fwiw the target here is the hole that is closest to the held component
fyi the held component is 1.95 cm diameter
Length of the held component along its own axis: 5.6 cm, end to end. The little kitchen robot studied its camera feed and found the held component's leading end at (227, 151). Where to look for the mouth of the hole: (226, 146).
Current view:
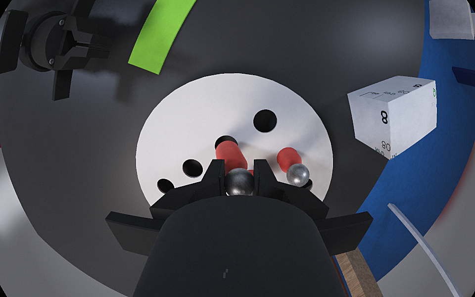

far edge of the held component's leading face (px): (225, 162)
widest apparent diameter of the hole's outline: 23 px
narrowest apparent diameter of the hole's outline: 22 px
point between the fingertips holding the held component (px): (239, 177)
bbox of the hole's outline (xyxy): [214, 135, 238, 157]
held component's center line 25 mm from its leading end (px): (232, 165)
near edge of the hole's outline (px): (228, 135)
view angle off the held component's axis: 23 degrees
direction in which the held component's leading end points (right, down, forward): [-0.20, -0.37, 0.91]
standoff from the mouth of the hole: 9 mm
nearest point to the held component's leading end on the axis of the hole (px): (225, 150)
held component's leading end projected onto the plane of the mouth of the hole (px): (228, 147)
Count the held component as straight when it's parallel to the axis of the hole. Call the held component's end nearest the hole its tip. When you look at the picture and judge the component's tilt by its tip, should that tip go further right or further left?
The tip should go further right.
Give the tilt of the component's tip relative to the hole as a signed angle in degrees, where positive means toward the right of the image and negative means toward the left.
-11°
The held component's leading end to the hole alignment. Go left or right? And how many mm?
left, 2 mm
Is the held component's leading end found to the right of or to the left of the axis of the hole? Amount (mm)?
right, 2 mm
